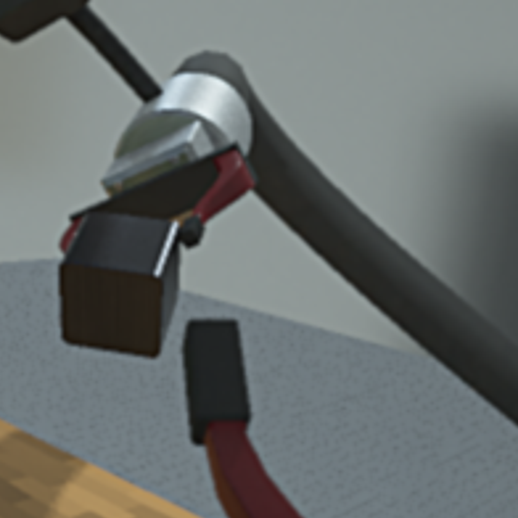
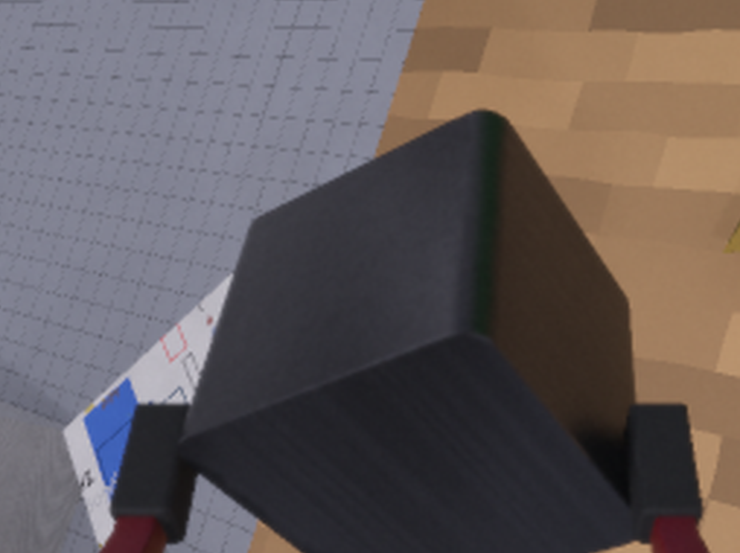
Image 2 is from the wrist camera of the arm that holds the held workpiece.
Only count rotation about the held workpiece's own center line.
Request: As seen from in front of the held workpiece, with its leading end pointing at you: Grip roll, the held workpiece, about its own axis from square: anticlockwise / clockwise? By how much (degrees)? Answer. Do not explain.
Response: clockwise, 31 deg

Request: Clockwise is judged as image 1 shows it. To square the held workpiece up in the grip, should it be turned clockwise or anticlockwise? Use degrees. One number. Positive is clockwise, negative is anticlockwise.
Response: -31

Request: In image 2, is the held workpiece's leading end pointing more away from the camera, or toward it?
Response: away
